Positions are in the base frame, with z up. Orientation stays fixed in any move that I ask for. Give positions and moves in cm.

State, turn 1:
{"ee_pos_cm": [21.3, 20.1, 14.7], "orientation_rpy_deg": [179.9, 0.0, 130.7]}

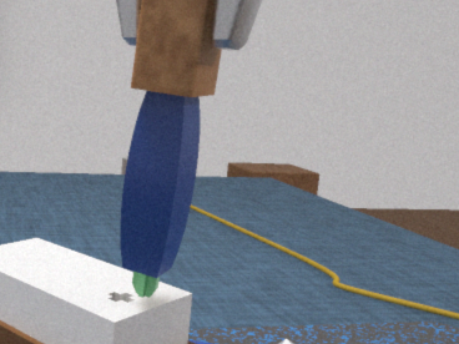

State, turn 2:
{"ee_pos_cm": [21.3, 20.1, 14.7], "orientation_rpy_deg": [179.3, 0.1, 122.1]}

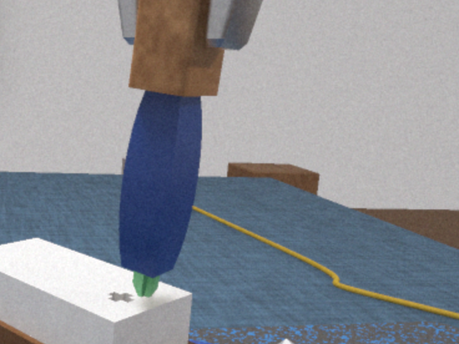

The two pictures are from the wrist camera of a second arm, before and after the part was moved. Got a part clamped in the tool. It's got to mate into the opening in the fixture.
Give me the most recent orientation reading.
[179.3, 0.1, 122.1]
